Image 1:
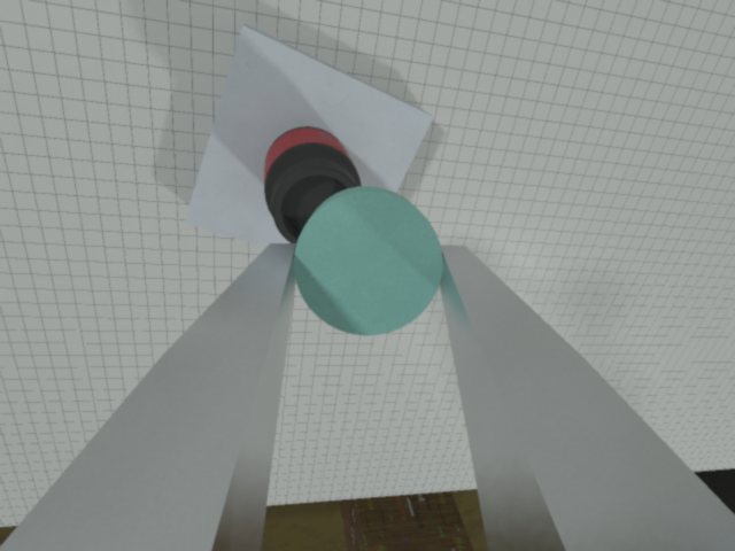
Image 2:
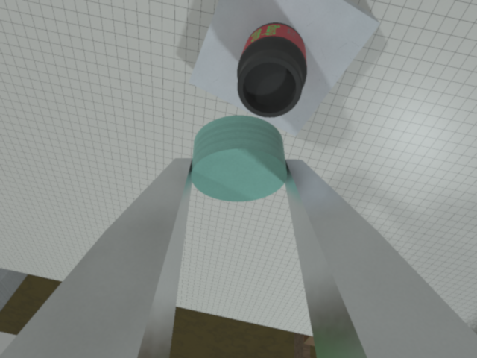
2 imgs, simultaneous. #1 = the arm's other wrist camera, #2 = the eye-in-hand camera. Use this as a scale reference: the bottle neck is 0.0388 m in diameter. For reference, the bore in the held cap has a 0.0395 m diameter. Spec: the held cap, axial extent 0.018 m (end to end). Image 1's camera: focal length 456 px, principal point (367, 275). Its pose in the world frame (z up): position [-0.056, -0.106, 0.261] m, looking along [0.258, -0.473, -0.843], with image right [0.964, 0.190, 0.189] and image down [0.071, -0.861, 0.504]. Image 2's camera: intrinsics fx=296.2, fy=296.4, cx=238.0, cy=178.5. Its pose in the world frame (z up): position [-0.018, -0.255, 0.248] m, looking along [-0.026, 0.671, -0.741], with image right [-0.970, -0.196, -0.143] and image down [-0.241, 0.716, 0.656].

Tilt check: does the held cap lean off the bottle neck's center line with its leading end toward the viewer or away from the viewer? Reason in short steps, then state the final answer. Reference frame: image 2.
Leading end at (238, 146)
10 mm back along its center line: (238, 163)
If it were straight, that would be at (235, 159)
The difference has a component of 4.1 px away from the viewer
At about 1.69 px/mm, that's 4.1 / 1.69 = 2.4 mm
Its back end leans asin(2.4 / 10) = 14° that way, so its leading end points toward the viewer
Final answer: toward
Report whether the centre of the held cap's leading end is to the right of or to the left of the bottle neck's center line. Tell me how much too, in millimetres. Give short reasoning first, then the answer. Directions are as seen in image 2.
Leading end at (238, 146), bottle neck at (269, 89)
Gap along the axis ≈ 52.2 mm
Pushed straight on, it lands at (250, 97)
Its miss has a component of 16.5 px to the left
Scale that way ≈ 1.65 px/mm
Offset = 16.5 / 1.65 = 10.0 mm
Final answer: 10.0 mm left
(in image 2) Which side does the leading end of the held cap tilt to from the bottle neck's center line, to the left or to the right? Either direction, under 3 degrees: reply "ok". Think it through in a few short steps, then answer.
Leading end at (238, 146)
10 mm back along its center line: (238, 163)
If it were straight, that would be at (235, 159)
The difference has a component of 4.1 px to the right
At about 2.16 px/mm, that's 4.1 / 2.16 = 1.9 mm
Its back end leans asin(1.9 / 10) = 11° that way, so its leading end points to the left
Final answer: left
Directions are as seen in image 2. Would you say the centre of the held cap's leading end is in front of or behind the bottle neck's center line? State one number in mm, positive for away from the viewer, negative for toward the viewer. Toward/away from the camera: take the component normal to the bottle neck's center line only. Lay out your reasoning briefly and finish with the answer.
Image 2: leading end at (238, 146), bottle neck at (269, 89)
Image 1: leading end at (366, 252), bottle neck at (318, 211)
Let g be the gap along the axis, d the offset away from image 2's camera, and s the offset to the right in image 2
s ≈ -10.0 mm
In image 2 it looks 28.2 mm out along the axis: 0.42 g + 0.91 d + 0.06 s = 28.2
In image 1 it looks 16.6 mm out along the axis: 0.39 g - 0.87 d - 0.28 s = 16.6
Solving: g = 52.2 mm, d = 7.5 mm
Final answer: +7.5
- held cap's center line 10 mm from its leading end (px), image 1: (367, 259)
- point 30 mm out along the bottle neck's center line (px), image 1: (326, 242)
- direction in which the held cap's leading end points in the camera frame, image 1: [-0.03, -0.27, 0.96]
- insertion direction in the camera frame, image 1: [-0.19, -0.50, 0.84]
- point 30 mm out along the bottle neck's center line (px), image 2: (265, 114)
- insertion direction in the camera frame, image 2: [0.14, -0.66, 0.74]
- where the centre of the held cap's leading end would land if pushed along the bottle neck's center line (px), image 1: (343, 195)
